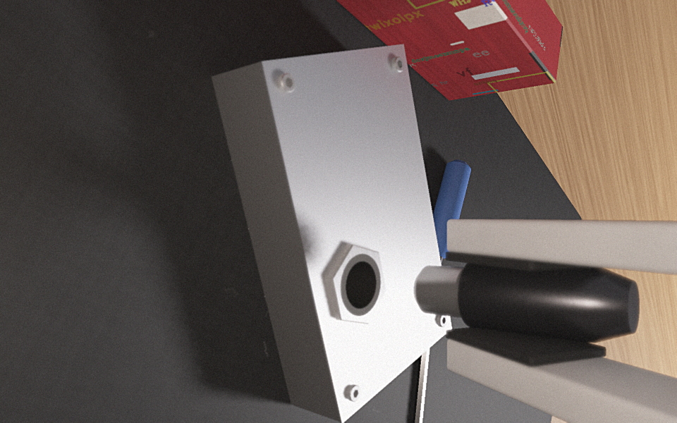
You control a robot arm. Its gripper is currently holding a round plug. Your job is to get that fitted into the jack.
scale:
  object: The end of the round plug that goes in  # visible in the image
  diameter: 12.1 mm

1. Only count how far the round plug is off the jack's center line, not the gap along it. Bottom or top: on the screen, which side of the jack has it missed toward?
top
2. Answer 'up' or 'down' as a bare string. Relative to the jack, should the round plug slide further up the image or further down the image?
down
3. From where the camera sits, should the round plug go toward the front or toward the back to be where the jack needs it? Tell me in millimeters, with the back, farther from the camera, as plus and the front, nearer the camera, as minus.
-7.3 mm
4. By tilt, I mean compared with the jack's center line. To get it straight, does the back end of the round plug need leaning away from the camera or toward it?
Toward the camera
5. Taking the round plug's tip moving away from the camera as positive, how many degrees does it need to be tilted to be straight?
2.9°
